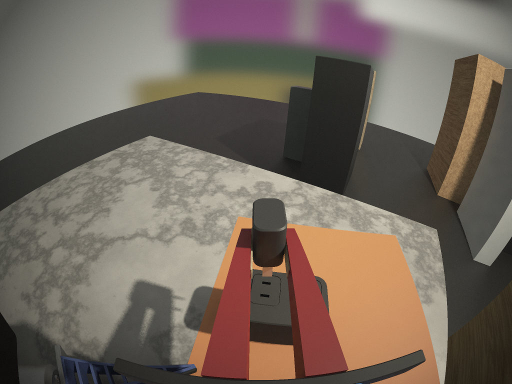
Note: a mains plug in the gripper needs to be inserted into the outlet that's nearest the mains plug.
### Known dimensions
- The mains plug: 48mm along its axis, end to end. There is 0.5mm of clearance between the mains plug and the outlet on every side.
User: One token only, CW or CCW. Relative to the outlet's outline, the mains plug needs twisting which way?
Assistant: CW

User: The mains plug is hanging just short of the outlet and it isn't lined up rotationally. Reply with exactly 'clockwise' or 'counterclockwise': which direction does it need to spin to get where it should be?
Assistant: clockwise

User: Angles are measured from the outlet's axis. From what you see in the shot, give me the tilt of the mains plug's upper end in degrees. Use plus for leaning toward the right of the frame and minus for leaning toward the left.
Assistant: -3°

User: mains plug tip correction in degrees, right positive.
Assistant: -3

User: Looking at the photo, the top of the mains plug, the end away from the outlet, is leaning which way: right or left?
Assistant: left

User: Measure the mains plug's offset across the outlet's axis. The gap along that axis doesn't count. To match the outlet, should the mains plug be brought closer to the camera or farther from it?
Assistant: Farther

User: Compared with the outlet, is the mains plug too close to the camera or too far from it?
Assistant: Too close

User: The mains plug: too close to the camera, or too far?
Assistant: Too close

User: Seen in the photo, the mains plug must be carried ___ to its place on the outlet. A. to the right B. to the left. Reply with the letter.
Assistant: A
